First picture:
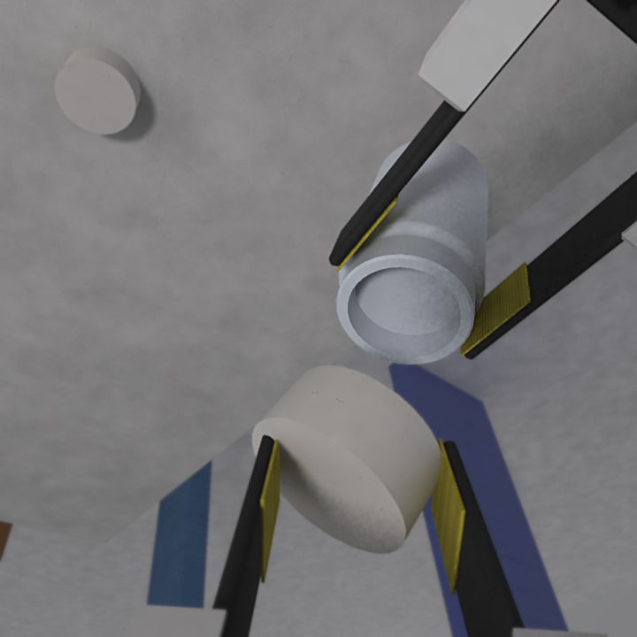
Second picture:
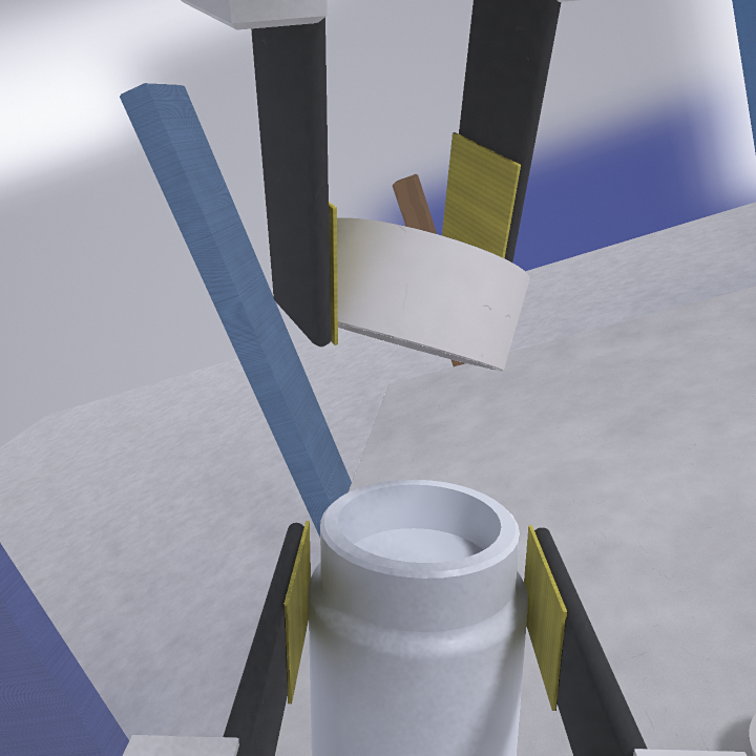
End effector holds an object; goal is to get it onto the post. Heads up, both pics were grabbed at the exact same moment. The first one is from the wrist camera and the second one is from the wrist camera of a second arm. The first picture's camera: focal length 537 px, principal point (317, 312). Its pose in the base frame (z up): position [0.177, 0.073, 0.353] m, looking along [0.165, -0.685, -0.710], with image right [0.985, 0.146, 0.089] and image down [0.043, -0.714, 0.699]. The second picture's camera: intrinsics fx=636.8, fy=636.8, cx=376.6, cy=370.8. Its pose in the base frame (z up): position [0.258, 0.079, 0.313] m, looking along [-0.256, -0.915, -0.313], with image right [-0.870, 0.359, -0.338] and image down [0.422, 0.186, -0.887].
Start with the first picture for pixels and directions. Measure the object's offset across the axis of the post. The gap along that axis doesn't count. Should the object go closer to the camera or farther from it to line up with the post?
Closer
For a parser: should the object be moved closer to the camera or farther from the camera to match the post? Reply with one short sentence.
It should be moved closer to the camera.
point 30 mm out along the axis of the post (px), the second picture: (422, 383)
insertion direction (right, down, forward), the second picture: [-0.01, 0.97, 0.25]
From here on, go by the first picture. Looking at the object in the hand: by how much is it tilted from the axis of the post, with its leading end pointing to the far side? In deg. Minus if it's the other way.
-5
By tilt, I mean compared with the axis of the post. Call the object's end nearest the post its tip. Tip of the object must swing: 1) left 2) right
1
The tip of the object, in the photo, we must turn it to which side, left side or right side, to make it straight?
left
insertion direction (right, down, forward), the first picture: [0.25, -0.60, 0.76]
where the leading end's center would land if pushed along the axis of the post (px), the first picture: (385, 348)
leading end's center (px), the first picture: (365, 431)
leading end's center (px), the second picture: (401, 343)
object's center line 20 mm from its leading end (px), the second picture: (425, 255)
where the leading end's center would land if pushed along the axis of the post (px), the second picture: (398, 488)
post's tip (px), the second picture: (419, 519)
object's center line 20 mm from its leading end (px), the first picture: (324, 486)
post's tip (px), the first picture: (402, 315)
